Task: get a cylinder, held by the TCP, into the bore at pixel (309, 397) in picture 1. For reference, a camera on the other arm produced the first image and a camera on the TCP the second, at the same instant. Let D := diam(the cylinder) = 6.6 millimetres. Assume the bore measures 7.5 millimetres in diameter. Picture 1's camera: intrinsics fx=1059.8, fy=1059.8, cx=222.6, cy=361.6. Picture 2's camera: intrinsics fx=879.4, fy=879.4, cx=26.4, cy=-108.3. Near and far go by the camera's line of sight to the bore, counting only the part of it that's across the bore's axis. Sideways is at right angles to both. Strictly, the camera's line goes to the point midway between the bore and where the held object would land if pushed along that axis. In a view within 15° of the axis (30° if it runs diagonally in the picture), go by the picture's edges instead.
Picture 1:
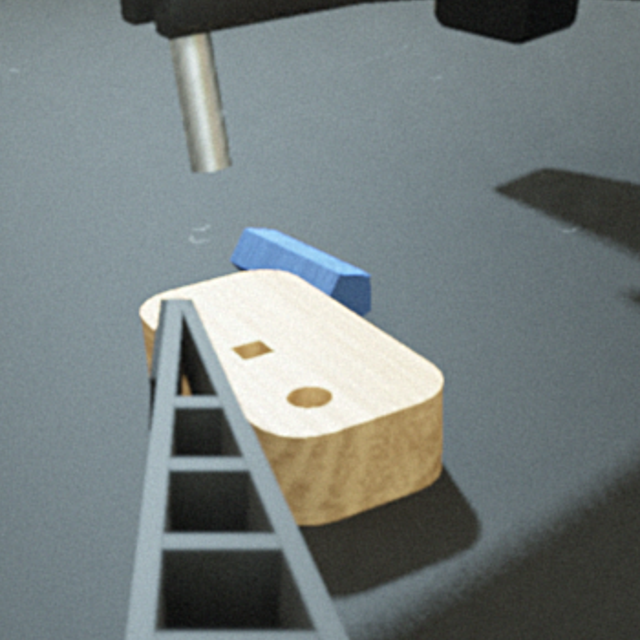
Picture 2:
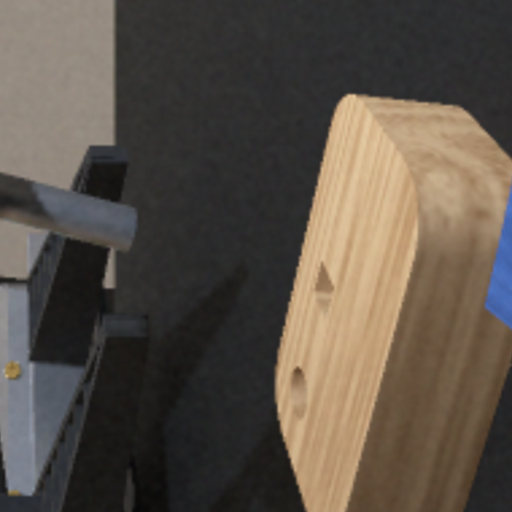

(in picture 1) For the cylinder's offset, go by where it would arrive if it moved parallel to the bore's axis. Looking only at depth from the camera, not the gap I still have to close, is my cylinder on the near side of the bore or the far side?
It's on the far side.

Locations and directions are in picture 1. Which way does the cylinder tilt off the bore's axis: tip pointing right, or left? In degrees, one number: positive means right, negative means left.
5

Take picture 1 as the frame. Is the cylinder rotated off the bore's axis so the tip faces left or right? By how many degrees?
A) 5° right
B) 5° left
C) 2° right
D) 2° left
A

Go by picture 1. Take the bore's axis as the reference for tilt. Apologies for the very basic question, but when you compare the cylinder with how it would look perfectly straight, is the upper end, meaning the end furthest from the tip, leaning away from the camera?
Yes
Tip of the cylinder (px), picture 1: [211, 168]
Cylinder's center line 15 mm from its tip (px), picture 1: [195, 72]
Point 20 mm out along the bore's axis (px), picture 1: [303, 277]
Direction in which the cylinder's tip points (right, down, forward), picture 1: [0.16, 0.93, 0.32]
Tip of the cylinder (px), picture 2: [129, 229]
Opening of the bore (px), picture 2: [298, 392]
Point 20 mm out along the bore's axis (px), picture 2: [175, 379]
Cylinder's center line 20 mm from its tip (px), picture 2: [5, 196]
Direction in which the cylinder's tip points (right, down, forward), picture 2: [0.96, 0.27, 0.05]
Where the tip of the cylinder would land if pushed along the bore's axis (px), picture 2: [327, 251]
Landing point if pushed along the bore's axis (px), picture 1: [227, 340]

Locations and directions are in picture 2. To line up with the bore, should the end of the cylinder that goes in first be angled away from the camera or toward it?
toward

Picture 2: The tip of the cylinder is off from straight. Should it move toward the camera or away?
toward
